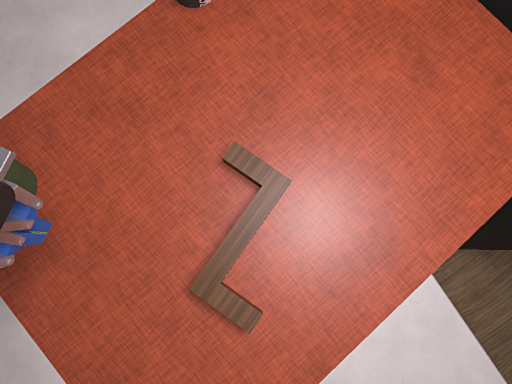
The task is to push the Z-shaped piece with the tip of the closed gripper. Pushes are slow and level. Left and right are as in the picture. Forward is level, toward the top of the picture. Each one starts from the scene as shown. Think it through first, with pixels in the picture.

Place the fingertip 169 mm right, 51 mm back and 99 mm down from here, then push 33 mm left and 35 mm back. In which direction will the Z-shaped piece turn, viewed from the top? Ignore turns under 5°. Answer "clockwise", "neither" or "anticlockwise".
Center of mass: (242, 233)
Path: (251, 282) to (219, 318)
Looking along the push, its line passes 42 mm left of the center of mass.
Pushing on the left turns it clockwise.
Answer: clockwise

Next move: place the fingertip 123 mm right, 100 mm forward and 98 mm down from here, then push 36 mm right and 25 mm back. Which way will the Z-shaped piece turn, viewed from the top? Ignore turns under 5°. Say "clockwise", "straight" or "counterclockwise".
Center of mass: (242, 233)
Path: (209, 141) to (242, 163)
Looking along the push, its line passes 62 mm left of the center of mass.
Pushing on the left turns it clockwise.
Answer: clockwise

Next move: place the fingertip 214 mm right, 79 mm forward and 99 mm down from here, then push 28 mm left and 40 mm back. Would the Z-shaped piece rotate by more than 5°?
Center of mass: (242, 233)
Path: (293, 160) to (267, 196)
The line of the push goes through the center of mass.
That leaves almost no lever to turn it.
Answer: No.

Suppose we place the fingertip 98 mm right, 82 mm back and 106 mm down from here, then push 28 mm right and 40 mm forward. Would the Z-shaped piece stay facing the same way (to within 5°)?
Center of mass: (242, 233)
Path: (182, 313) to (210, 273)
Looking along the push, its line passes 3 mm left of the center of mass.
That leaves almost no lever to turn it.
Answer: Yes

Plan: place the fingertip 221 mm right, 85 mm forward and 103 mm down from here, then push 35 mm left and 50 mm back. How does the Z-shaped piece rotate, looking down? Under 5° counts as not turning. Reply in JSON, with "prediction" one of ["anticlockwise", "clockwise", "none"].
Center of mass: (242, 233)
Path: (298, 155) to (267, 200)
Looking along the push, its line passes 2 mm left of the center of mass.
That leaves almost no lever to turn it.
Answer: {"prediction": "none"}
